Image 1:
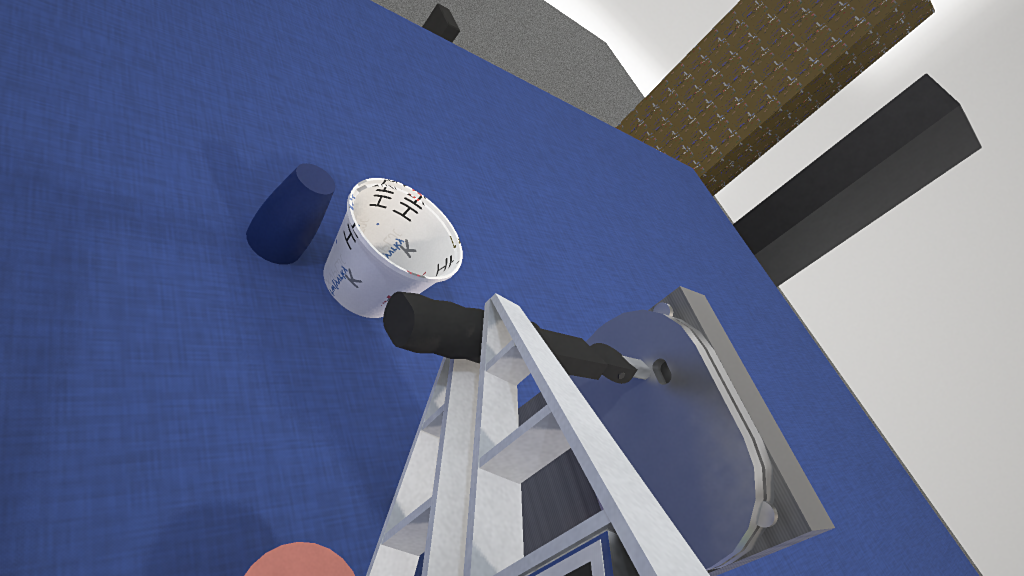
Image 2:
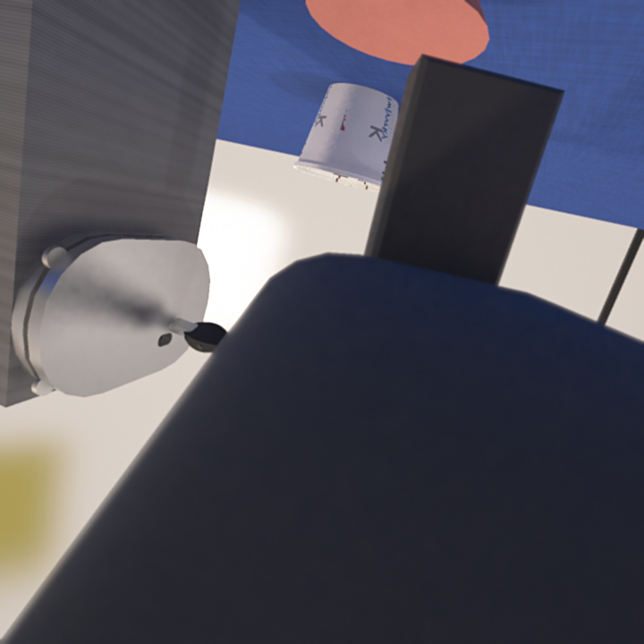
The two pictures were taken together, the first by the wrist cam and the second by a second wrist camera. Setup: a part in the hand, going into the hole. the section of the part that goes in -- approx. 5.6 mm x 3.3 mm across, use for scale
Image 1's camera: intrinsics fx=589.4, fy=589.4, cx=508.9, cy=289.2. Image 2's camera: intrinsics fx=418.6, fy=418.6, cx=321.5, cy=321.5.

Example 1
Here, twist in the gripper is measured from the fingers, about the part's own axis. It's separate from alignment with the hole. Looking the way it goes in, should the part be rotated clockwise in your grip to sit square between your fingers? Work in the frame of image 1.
Yes

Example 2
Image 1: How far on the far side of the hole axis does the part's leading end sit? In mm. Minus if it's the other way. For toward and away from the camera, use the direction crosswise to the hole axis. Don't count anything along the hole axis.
+5.5

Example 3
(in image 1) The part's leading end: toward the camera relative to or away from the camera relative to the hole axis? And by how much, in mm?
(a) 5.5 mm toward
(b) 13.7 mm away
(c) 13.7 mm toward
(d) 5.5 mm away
d

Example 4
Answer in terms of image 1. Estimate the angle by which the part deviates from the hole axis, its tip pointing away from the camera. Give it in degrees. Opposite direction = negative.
-0.2

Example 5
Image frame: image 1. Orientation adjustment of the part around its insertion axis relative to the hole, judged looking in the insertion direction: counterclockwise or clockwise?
clockwise

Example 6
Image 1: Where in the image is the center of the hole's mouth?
[661, 371]

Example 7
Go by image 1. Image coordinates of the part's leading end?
[642, 369]

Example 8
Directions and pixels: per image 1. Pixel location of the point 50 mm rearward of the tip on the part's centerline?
[483, 336]

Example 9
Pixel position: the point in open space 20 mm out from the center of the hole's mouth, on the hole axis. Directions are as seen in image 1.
[608, 360]

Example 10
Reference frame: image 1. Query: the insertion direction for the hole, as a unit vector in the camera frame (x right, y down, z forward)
[0.74, 0.21, 0.64]

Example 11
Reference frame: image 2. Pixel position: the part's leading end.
[174, 324]

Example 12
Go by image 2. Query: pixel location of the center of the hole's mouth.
[165, 339]

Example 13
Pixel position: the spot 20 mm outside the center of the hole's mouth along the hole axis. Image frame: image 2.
[220, 361]

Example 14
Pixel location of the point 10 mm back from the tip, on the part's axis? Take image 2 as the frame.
[201, 334]

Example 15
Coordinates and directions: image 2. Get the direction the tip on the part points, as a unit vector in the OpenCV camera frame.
[-0.91, -0.31, 0.26]

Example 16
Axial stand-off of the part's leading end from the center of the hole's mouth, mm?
0.2 mm

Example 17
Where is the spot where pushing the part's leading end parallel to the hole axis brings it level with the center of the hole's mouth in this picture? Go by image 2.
[174, 324]

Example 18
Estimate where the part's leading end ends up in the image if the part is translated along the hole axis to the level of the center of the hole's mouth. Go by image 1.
[642, 369]
